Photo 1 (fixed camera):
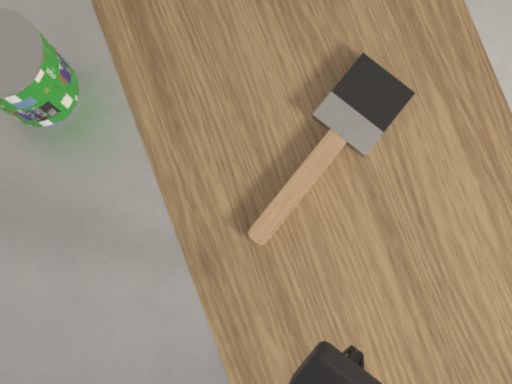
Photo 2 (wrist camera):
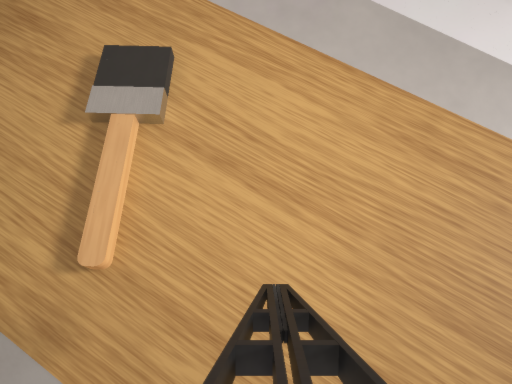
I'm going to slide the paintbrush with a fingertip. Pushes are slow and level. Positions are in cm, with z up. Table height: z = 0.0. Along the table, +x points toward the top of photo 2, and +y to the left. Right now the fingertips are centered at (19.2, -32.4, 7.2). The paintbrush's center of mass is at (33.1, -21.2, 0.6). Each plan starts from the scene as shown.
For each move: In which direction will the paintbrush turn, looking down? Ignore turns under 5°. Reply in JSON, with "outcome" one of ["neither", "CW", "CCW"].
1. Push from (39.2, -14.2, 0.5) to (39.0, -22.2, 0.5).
{"outcome": "CW"}
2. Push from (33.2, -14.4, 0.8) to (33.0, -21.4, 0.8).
{"outcome": "neither"}
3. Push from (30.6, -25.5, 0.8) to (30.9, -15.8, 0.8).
{"outcome": "CW"}
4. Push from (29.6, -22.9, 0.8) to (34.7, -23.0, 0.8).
{"outcome": "CCW"}
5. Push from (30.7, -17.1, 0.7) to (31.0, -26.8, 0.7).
{"outcome": "CCW"}
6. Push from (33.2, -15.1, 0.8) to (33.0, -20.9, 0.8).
{"outcome": "neither"}
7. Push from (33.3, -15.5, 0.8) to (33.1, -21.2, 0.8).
{"outcome": "neither"}
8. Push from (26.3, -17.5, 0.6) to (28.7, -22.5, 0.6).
{"outcome": "CCW"}
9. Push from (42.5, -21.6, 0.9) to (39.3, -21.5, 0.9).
{"outcome": "neither"}
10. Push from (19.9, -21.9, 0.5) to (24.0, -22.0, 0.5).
{"outcome": "neither"}
